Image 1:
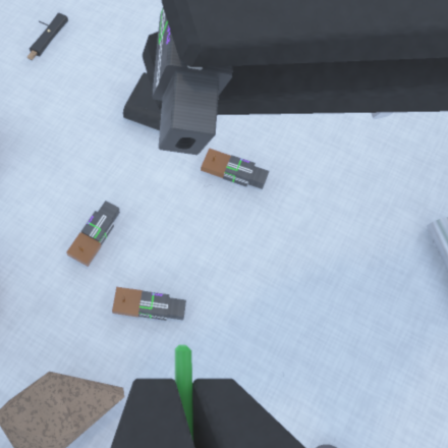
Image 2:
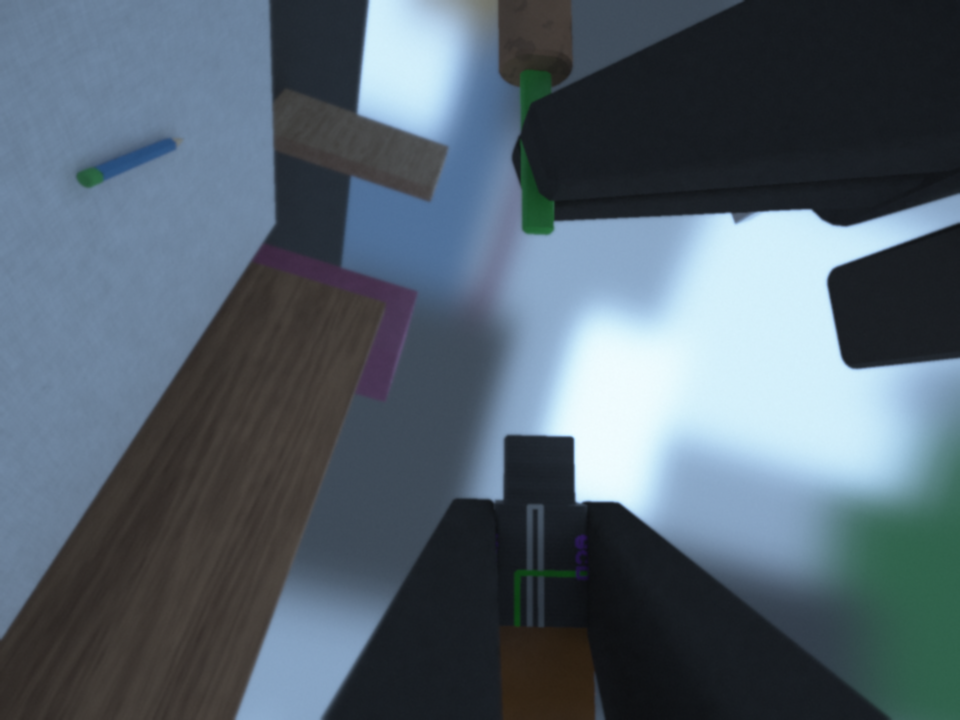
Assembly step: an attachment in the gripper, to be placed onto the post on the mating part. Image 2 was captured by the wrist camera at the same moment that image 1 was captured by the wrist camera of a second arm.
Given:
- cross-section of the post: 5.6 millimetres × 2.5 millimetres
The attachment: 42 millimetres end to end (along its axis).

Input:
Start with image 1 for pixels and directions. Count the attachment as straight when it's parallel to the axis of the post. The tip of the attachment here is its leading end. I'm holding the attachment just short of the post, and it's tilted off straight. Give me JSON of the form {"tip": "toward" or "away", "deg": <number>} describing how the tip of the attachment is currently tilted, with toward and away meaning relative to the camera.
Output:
{"tip": "toward", "deg": 3}
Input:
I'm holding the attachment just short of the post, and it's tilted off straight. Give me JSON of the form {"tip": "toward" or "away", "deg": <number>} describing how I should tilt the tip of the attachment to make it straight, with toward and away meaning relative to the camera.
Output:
{"tip": "away", "deg": 3}
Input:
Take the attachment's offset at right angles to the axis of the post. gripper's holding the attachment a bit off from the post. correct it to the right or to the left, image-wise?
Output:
to the left
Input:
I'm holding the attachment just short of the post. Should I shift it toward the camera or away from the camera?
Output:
I should shift it toward the camera.
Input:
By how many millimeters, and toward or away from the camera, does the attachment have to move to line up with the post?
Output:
0.9 mm toward the camera.
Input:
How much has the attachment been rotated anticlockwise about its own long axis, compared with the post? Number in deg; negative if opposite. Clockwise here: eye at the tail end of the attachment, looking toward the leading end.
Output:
8
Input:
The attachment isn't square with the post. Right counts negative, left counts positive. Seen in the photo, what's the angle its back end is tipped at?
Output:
-5°
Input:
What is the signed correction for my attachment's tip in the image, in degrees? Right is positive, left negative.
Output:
5°
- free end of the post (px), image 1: (183, 345)
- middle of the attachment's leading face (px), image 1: (185, 143)
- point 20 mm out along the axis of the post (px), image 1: (181, 223)
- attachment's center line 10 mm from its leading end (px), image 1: (189, 88)
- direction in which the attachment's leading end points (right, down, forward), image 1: [-0.09, 0.98, -0.16]
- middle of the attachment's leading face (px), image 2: (537, 436)
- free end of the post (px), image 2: (538, 233)
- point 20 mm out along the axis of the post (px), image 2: (539, 350)
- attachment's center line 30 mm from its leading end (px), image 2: (538, 640)
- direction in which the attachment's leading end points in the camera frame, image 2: [0.02, -0.98, 0.21]
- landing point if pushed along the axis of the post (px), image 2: (534, 231)
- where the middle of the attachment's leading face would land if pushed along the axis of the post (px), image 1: (187, 345)
